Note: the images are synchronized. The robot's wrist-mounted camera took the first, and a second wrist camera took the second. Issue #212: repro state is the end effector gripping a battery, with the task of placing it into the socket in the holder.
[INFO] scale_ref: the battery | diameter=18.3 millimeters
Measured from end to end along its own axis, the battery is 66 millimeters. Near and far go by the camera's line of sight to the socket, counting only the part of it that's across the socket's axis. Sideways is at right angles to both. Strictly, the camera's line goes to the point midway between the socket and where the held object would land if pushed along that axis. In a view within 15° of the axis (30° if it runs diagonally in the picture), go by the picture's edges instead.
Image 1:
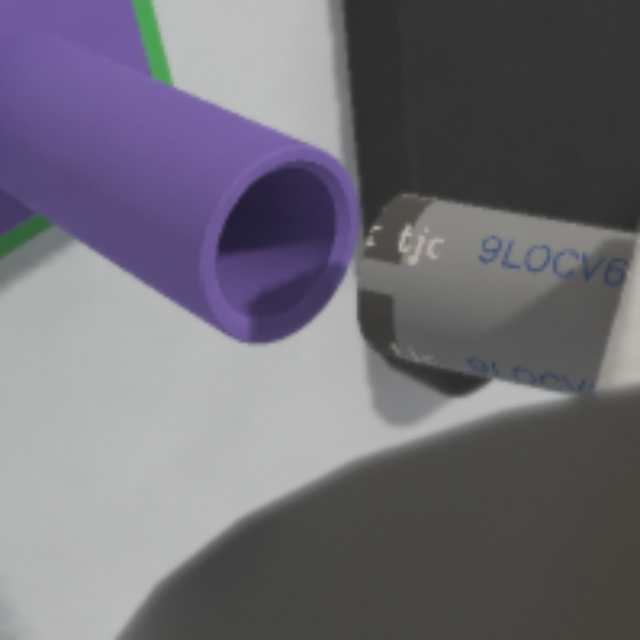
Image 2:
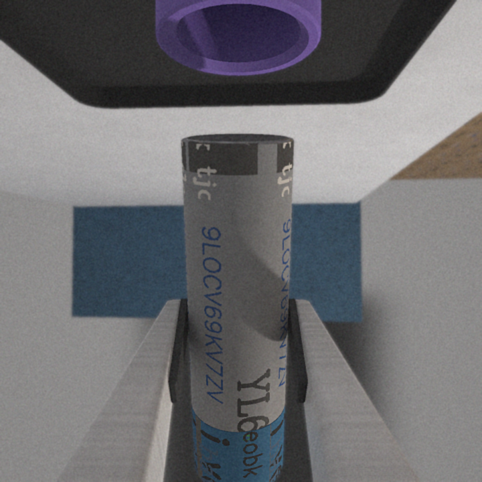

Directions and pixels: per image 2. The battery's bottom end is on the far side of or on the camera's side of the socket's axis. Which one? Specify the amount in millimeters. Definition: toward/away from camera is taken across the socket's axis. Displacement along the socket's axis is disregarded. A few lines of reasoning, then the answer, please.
Image 2: tip at [237, 137], socket at [238, 43]
Image 1: tip at [390, 273], socket at [285, 247]
Let g be the gap along the axis, d the offset away from image 2's camera, and s the offset to the right in image 2
s ≈ -0.1 mm
In image 2 it looks 13.9 mm out along the axis: 0.9 g + 0.44 d = 13.9
In image 1 it looks -2.8 mm across the axis (down is positive): -0.66 d - 0.75 s = -2.8
Solving: g = 13.3 mm, d = 4.4 mm
Answer: far side, 4.4 mm
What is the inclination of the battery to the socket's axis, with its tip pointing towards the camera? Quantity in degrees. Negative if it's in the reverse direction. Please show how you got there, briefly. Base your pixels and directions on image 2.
If it were straight, the battery would be seen about 75° from end-on
It's seen about 94° from end-on
Its tail end leans 94 - 75 = 19° away from the camera, so its tip points towards the camera
Answer: 19
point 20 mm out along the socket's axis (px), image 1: [405, 308]
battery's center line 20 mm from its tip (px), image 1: [557, 306]
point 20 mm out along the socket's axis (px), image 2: [238, 173]
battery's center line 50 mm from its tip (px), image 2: [238, 397]
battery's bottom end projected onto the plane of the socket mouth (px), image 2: [237, 56]
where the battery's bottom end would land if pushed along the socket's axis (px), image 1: [312, 235]
